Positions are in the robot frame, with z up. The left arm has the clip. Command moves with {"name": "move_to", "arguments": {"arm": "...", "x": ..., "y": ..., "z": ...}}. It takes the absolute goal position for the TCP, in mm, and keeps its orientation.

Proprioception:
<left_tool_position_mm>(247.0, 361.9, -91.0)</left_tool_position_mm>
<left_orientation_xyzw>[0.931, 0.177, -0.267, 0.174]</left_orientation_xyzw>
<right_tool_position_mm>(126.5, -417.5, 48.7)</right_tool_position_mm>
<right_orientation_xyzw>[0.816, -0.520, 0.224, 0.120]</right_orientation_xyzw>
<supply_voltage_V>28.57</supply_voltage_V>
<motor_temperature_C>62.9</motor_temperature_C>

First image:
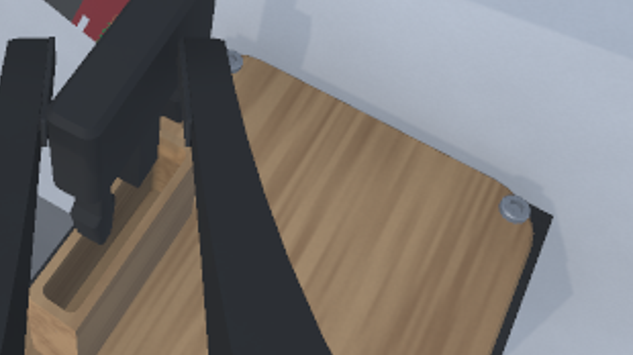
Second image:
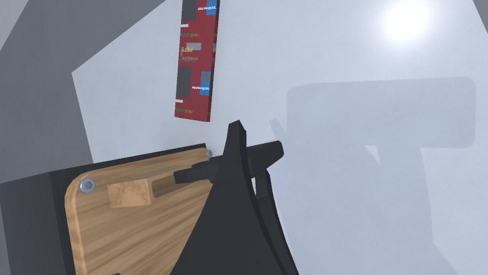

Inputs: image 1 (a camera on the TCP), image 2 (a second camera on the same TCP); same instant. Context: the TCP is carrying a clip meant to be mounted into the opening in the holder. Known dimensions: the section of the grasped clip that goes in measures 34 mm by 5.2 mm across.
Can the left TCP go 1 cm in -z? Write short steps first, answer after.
Now at (247.0, 361.9, -91.0)
Move by (0.0, 0.0, -10.0)
x: 247.0 + 0.0 = 247.0
y: 361.9 + 0.0 = 361.9
z: -91.0 - 10.0 = -101.0
Final answer: {"name": "move_to", "arguments": {"arm": "left", "x": 247.0, "y": 361.9, "z": -101.0}}
